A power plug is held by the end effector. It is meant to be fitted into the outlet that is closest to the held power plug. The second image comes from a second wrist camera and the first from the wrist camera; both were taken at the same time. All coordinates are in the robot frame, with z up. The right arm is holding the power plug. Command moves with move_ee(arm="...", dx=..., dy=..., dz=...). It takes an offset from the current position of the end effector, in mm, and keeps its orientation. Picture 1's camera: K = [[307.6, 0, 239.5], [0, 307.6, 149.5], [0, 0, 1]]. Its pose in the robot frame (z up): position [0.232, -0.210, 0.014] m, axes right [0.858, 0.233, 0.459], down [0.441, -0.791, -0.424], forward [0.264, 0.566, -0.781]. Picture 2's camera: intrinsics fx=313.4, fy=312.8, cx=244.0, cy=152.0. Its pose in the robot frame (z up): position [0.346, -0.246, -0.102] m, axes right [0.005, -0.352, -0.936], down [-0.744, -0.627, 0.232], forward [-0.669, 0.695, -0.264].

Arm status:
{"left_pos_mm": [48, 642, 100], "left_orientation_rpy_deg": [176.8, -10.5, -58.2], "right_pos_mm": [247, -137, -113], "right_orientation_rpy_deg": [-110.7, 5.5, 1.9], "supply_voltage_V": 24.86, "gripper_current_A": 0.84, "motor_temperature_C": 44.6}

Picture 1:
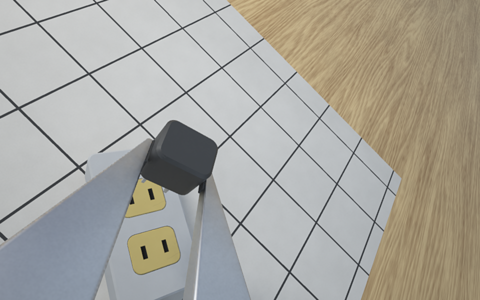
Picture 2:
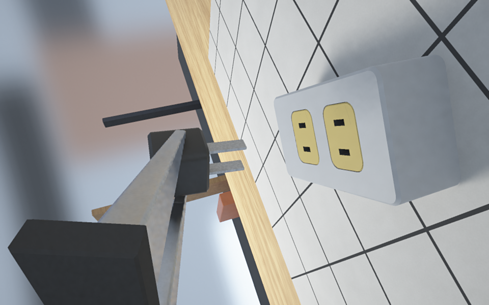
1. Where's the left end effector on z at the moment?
100

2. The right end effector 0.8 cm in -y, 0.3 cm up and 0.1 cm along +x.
move_ee(arm="right", dx=1, dy=-8, dz=3)

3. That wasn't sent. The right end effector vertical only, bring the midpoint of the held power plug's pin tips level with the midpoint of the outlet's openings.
move_ee(arm="right", dx=0, dy=0, dz=-35)

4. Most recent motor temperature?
44.6 C
